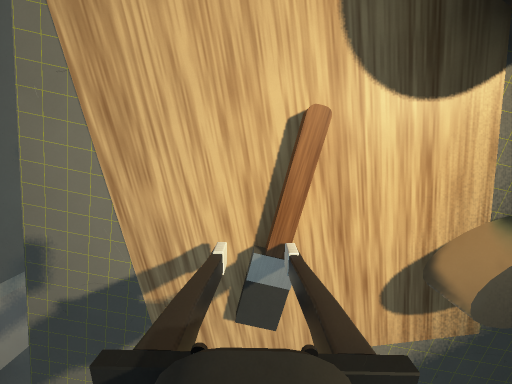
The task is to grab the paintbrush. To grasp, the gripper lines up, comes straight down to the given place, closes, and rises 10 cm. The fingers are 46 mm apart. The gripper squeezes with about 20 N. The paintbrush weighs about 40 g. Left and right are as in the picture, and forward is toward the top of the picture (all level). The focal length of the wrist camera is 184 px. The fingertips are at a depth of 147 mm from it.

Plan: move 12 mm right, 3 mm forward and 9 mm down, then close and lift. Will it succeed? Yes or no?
Yes

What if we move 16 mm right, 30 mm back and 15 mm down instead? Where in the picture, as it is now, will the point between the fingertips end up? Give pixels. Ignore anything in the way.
[273, 274]

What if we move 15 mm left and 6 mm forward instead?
[236, 246]

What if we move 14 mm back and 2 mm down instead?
[255, 267]

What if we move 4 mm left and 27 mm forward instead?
[250, 221]
